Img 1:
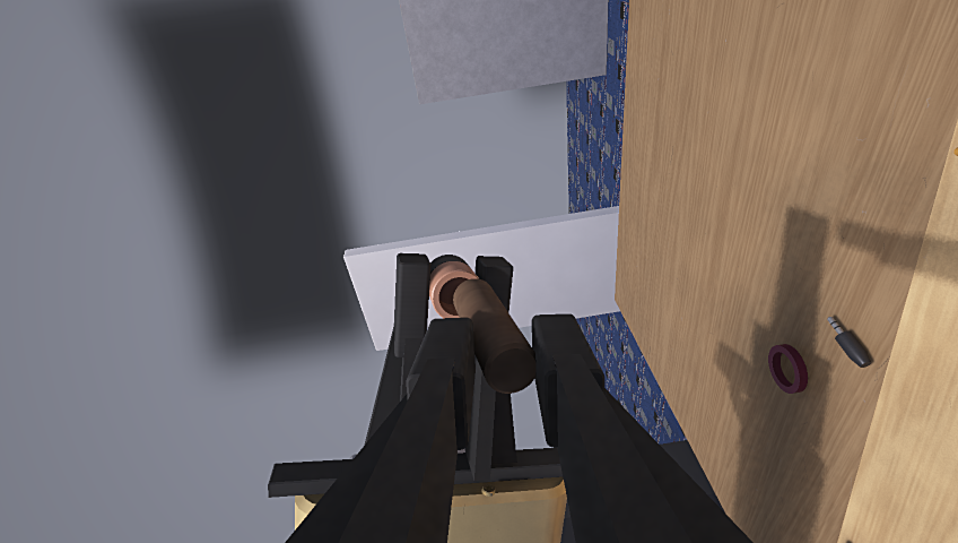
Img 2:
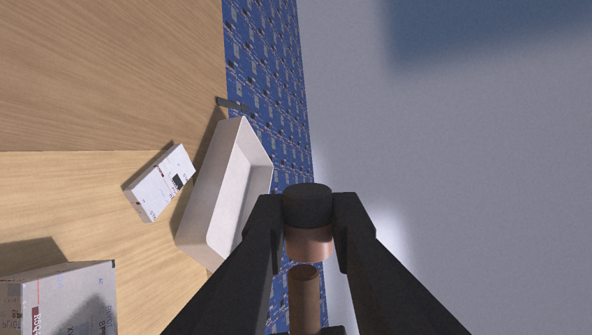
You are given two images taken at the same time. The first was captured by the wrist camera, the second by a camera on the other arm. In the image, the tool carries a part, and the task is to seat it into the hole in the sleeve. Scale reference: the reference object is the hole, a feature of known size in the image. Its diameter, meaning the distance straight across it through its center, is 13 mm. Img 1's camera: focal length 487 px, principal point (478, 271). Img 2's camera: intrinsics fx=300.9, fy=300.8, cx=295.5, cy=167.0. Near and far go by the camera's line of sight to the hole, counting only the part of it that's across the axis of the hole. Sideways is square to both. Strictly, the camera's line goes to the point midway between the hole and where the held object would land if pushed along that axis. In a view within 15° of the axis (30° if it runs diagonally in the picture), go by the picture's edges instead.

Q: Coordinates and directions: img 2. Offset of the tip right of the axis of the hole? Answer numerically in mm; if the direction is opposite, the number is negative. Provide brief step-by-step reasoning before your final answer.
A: Tip at (303, 270), hole at (309, 251)
Gap along the axis ≈ 9.8 mm
Pushed straight in, it lands at (302, 247)
Its miss has a component of 6.5 px left
Scale that way ≈ 2.66 px/mm
Offset = 6.5 / 2.66 = 2.4 mm
=> -2.4
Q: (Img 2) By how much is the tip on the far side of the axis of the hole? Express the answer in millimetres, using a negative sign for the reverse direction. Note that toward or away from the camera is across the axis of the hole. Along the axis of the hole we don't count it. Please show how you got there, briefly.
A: Img 2: tip at (303, 270), hole at (309, 251)
Img 1: tip at (473, 297), hole at (458, 296)
Let g be the gap along the axis, d the offset away from img 2's camera, and s the offset to the right in img 2
s ≈ -2.5 mm
In img 2 it looks 7.2 mm out along the axis: 0.88 g - 0.48 d - 0.01 s = 7.2
In img 1 it looks 2.2 mm out along the axis: 0.34 g - 0.79 d - 0.51 s = 2.2
Solving: g = 9.8 mm, d = 3.1 mm
=> 3.1
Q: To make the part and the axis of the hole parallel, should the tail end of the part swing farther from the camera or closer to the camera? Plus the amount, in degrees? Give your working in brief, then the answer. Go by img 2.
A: Tip at (303, 270)
20 mm back along its center line: (304, 316)
If it were straight, that would be at (304, 314)
The difference has a component of 2.2 px closer to the camera
At about 1.76 px/mm, that's 2.2 / 1.76 = 1.2 mm
Its tail end leans asin(1.2 / 20) = 3° that way, so its tip points farther from the camera
=> farther, 3 degrees
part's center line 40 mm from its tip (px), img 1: (507, 360)
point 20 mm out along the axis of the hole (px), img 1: (470, 317)
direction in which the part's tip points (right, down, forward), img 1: [-0.21, -0.31, 0.93]
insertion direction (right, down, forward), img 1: [-0.21, -0.25, 0.95]
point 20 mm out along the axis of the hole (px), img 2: (310, 298)
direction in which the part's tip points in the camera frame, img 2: [-0.03, -0.99, -0.17]
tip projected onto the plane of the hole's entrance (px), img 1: (467, 288)
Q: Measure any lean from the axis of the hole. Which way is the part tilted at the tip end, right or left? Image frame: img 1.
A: Right
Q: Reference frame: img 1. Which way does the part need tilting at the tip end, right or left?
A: Left
